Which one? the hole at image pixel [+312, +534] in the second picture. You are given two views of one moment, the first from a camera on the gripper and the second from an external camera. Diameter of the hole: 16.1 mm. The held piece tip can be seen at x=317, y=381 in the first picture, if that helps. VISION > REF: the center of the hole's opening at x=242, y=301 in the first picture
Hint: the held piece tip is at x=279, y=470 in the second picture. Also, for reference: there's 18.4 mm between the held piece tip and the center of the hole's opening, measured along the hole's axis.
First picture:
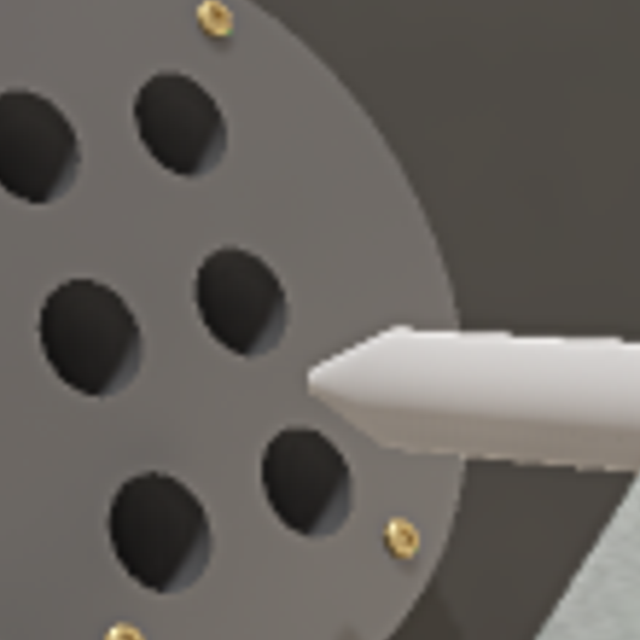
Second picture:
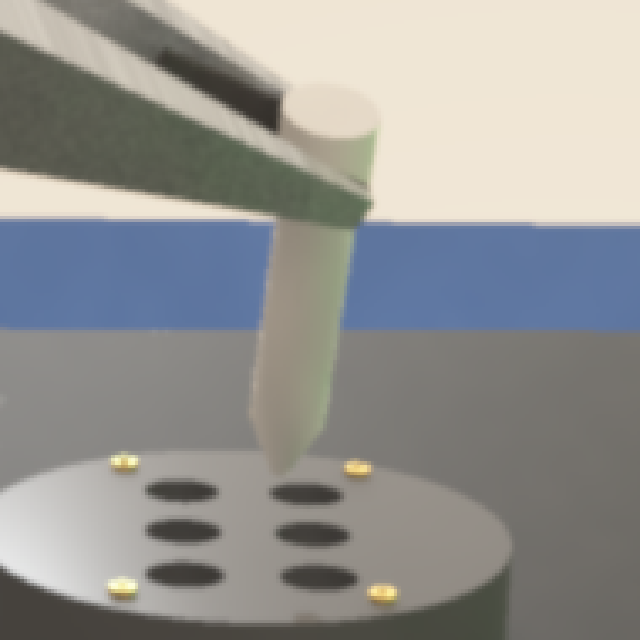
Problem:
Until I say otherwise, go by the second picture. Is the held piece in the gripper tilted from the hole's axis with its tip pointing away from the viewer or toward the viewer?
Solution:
away

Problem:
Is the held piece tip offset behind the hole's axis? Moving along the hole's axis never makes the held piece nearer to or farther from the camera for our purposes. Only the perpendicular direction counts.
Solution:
no

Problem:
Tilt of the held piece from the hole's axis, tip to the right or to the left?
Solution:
left

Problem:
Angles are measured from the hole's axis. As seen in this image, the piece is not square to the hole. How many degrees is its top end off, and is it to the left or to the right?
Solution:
5 degrees, to the right

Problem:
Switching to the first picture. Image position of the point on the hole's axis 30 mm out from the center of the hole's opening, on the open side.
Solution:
x=374, y=233

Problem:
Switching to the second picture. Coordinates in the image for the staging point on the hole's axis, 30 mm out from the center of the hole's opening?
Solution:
x=317, y=393

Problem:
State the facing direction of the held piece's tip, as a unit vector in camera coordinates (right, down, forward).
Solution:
[-0.18, 0.67, 0.72]

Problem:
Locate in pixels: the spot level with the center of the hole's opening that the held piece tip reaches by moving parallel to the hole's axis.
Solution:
x=277, y=557

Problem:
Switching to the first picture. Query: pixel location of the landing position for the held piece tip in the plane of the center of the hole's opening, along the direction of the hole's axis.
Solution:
x=236, y=417

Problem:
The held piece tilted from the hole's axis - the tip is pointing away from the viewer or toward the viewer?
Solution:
toward

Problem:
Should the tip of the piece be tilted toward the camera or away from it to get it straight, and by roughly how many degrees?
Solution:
Away from the camera, 2°
